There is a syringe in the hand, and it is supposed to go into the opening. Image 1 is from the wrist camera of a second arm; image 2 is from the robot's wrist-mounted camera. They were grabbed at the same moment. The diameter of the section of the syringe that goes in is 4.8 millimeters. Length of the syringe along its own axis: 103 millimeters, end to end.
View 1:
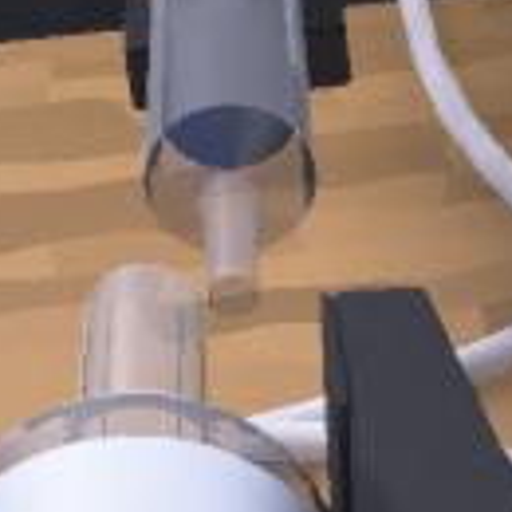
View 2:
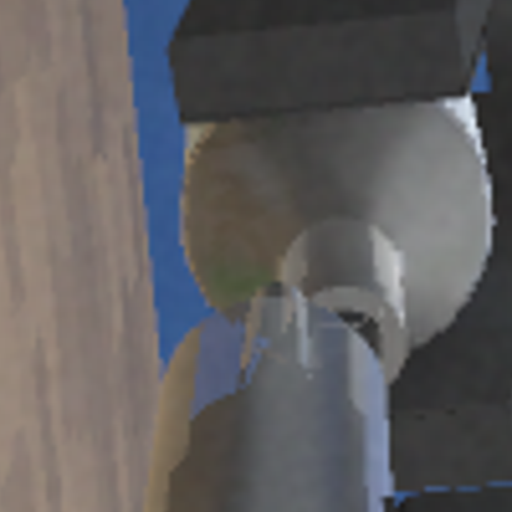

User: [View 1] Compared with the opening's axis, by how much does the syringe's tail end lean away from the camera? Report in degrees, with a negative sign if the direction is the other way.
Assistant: 1

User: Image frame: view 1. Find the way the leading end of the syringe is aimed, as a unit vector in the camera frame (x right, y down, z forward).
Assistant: [0.04, 0.43, -0.90]

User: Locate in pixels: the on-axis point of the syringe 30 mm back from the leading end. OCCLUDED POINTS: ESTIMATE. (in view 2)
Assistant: (270, 482)

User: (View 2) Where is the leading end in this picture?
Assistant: (278, 307)

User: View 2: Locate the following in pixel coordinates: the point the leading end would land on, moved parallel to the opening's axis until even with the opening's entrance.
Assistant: (278, 270)

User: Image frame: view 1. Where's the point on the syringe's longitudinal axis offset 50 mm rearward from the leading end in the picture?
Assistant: (226, 11)

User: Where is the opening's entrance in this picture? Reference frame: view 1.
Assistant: (145, 314)

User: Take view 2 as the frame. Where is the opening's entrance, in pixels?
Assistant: (345, 344)

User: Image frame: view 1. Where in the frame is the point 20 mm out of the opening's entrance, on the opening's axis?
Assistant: (149, 172)

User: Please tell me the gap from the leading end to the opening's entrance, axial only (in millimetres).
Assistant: 7.6 mm

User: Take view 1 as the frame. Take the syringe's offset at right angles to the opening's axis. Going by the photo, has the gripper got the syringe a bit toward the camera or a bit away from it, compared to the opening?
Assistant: A bit away from the camera, 3.6 mm.

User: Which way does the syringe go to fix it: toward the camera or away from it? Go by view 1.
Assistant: Toward the camera, 3.6 mm.

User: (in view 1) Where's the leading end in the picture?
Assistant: (233, 296)

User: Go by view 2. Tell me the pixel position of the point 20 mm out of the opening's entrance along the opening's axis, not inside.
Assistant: (352, 453)

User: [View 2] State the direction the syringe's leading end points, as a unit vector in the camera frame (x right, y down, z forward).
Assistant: [-0.04, -0.26, 0.97]

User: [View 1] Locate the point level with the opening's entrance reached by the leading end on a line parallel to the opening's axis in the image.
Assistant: (234, 354)

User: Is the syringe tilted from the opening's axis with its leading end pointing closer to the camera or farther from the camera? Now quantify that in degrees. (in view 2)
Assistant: 0 degrees

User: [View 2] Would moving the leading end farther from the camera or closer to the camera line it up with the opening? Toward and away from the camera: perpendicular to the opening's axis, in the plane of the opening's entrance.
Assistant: Farther
